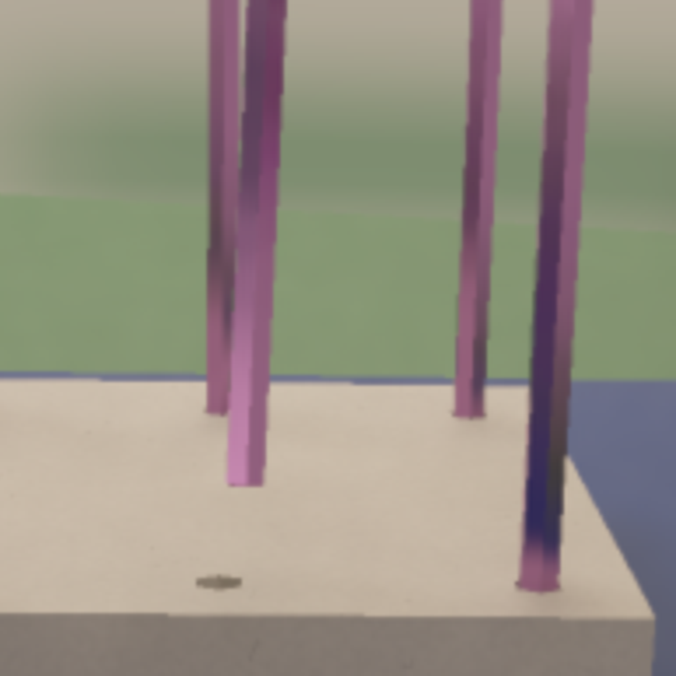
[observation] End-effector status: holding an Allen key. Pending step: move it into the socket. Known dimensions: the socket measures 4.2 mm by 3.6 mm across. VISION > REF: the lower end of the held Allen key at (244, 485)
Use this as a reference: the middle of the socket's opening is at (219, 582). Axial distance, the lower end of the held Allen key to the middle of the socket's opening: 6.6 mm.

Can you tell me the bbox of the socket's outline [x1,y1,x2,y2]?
[196, 575, 242, 589]
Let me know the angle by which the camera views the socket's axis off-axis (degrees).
73
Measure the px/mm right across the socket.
12.6
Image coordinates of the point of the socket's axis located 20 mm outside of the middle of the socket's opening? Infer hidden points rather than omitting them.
(220, 332)
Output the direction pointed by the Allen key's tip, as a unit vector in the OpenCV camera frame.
[-0.05, 0.98, 0.19]
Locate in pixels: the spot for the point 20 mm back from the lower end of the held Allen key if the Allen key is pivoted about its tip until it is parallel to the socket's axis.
(246, 235)
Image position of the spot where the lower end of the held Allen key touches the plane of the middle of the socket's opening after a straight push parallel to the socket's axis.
(244, 564)
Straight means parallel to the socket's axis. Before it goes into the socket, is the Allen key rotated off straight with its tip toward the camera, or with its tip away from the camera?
It's rotated with its tip toward the camera.
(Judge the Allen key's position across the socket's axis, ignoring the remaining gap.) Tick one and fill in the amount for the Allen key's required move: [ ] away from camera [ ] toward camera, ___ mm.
Toward camera, 5.2 mm
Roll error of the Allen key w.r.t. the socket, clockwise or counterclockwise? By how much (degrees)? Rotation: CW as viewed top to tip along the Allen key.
Unclear from this view: somewhere between 24° clockwise and 13° counterclockwise. I'd look again from closer, or from another side.
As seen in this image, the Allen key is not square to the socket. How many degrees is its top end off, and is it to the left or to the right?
2 degrees, to the right
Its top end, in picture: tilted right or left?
right
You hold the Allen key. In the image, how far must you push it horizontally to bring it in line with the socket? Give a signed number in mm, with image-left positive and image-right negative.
+2.0 mm
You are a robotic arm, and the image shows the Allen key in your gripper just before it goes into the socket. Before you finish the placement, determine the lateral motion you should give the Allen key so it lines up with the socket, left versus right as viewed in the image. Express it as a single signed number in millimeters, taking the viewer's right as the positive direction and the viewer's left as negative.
-2.0 mm
